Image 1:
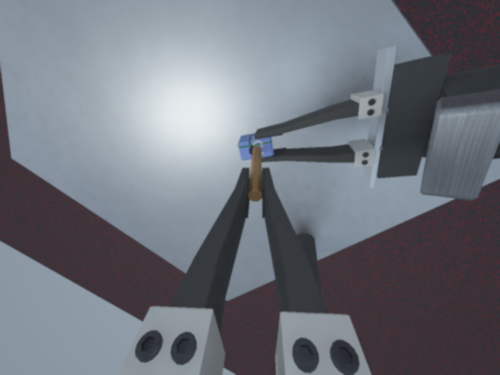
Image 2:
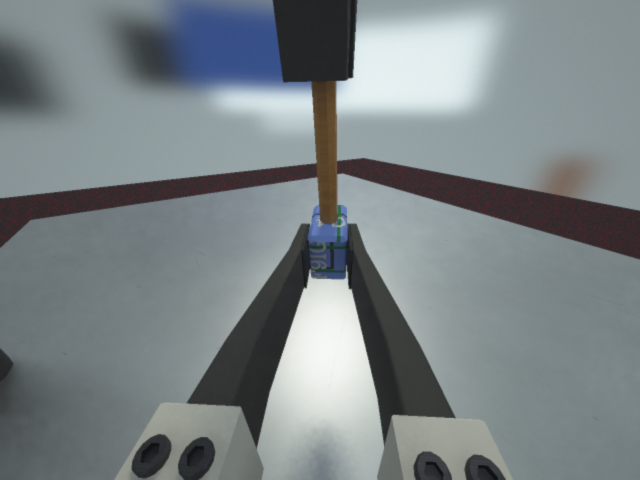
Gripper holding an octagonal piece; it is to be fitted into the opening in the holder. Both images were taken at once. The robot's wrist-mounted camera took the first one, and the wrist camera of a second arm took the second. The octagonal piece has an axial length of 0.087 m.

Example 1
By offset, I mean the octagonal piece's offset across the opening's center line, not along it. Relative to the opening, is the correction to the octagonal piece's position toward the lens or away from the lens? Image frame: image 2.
Away from the lens
